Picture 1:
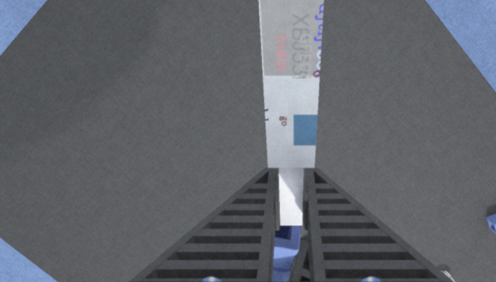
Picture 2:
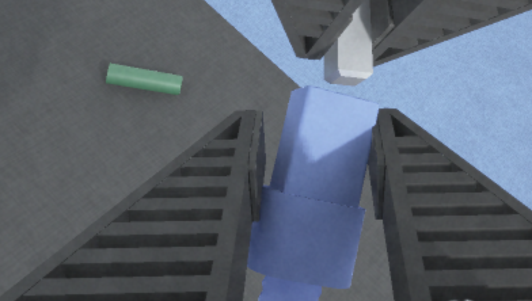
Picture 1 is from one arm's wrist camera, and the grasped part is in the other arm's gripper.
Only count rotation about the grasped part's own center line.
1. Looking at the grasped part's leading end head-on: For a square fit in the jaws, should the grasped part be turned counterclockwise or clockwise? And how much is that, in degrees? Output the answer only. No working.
clockwise, 15°
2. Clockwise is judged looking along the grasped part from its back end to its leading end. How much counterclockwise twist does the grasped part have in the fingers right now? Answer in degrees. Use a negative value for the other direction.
-15
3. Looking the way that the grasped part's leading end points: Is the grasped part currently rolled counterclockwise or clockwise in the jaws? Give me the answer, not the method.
clockwise
